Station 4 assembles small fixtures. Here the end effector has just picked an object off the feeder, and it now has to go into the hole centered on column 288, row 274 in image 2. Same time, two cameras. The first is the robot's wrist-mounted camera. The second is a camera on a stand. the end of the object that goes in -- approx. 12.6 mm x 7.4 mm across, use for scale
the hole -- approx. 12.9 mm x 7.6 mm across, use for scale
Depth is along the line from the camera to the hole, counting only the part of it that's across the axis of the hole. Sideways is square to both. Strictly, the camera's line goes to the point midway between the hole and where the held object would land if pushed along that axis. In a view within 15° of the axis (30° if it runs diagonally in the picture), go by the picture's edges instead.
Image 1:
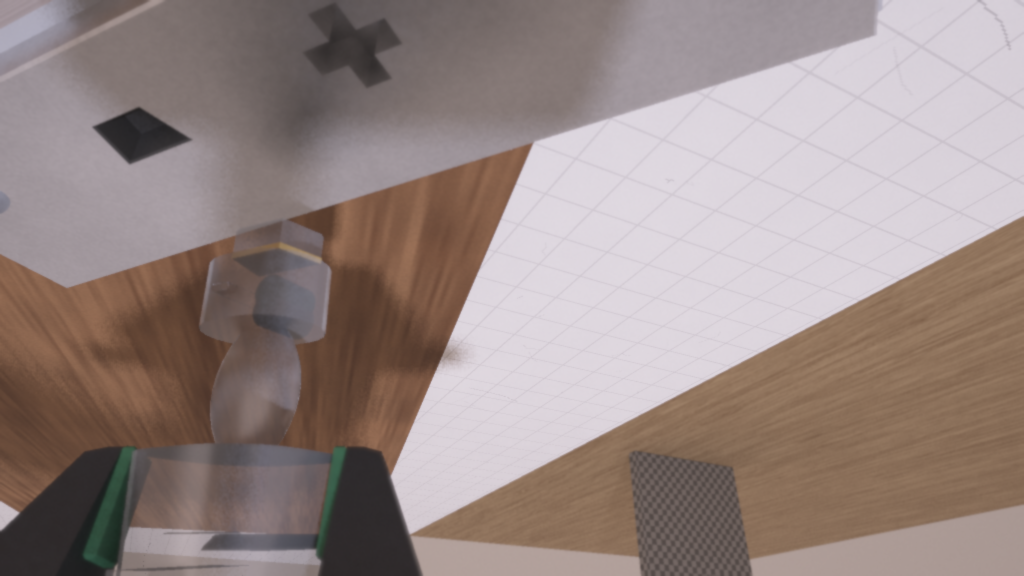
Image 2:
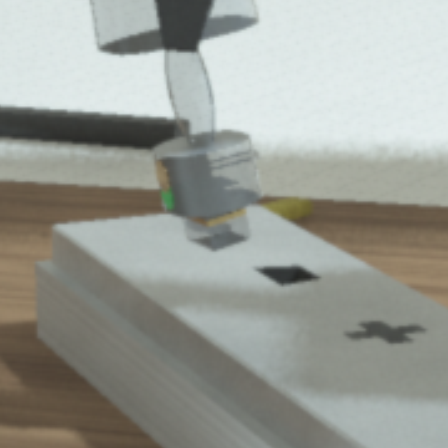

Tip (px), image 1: x=276, y=232
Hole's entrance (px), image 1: x=138, y=135
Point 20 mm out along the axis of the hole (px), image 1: x=95, y=241
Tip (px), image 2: x=220, y=240
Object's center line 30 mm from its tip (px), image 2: x=184, y=62
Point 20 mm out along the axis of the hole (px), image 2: x=287, y=159
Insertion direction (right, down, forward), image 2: [0.03, 0.99, 0.16]
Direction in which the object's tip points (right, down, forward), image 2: [0.21, 0.97, 0.14]
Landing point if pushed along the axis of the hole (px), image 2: x=221, y=304
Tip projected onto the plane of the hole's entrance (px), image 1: x=288, y=180

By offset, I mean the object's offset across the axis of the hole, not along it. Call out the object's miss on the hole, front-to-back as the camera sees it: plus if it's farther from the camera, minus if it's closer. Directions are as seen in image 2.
-20 mm

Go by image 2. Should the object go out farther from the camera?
Yes

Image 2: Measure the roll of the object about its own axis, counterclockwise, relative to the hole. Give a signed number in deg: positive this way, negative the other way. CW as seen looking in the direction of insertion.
0
